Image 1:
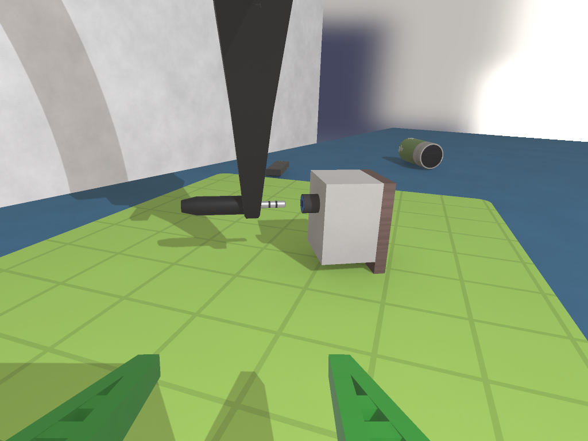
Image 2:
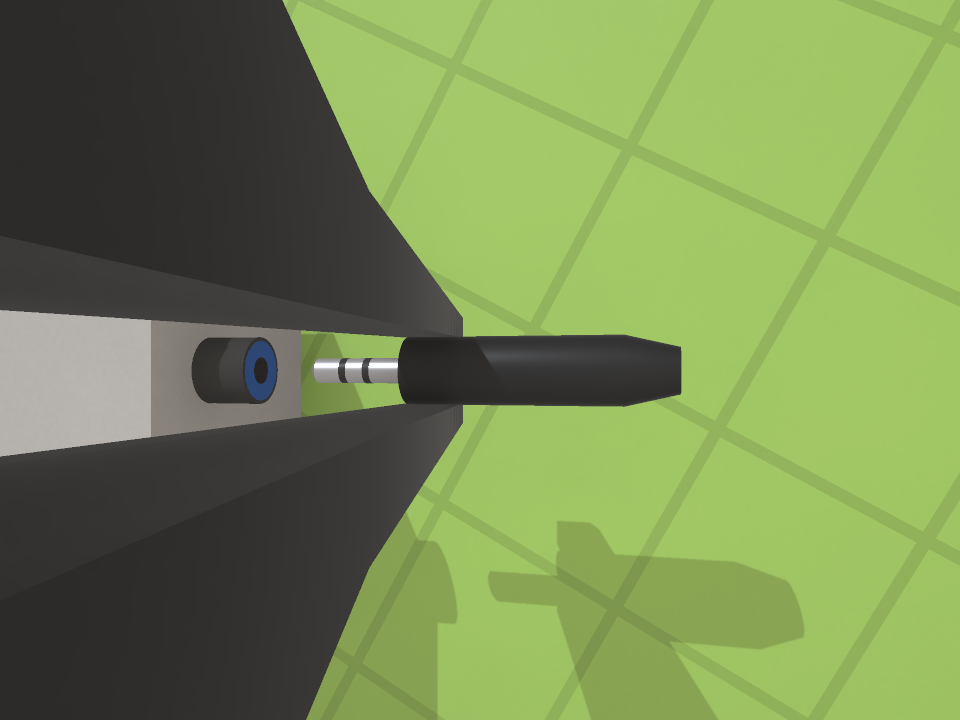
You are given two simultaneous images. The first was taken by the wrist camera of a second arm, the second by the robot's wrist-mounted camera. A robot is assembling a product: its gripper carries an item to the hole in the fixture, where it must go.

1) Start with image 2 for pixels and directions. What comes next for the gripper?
It's lined up and straight, so guide it straight in.
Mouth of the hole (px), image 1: (302, 203)
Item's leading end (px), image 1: (285, 204)
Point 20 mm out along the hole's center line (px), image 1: (262, 204)
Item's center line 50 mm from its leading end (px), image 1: (182, 206)
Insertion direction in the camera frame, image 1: [0.98, -0.03, 0.18]
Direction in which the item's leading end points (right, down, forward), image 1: [0.98, -0.03, 0.19]
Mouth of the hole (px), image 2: (261, 370)
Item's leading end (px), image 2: (316, 370)
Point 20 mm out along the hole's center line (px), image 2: (390, 371)
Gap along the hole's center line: 8.7 mm
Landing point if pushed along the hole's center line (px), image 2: (260, 370)
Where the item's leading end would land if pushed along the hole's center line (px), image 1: (302, 203)
